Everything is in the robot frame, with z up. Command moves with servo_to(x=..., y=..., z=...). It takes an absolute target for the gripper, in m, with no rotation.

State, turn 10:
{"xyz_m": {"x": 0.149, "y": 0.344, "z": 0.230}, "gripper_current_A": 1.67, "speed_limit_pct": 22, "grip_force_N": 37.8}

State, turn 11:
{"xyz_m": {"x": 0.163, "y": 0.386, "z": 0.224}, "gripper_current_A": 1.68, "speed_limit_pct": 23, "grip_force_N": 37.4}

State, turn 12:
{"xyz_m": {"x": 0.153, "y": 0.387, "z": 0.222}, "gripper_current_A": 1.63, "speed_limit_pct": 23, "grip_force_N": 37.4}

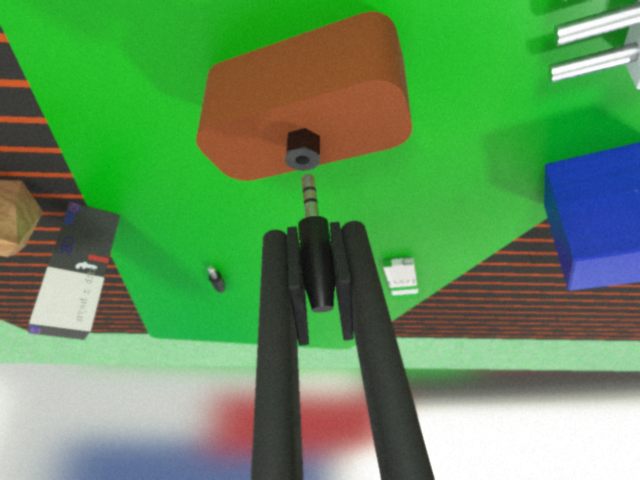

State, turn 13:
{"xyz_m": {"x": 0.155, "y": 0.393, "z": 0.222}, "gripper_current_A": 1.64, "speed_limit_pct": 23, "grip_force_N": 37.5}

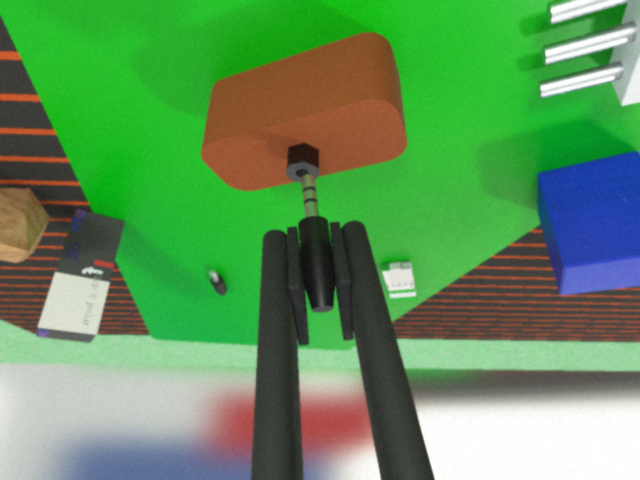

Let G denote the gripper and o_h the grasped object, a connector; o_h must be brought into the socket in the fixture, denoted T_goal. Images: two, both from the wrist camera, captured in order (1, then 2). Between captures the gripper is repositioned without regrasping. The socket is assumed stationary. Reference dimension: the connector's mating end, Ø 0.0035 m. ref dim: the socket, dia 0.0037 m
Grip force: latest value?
37.5 N

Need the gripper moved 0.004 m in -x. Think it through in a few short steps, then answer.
Now at {"x": 0.155, "y": 0.393, "z": 0.222}
Move by {"x": -0.004, "y": 0.000, "z": 0.000}
x: 0.155 - 0.004 = 0.151
y: 0.393 + 0.000 = 0.393
z: 0.222 + 0.000 = 0.222
Answer: servo_to(x=0.151, y=0.393, z=0.222)
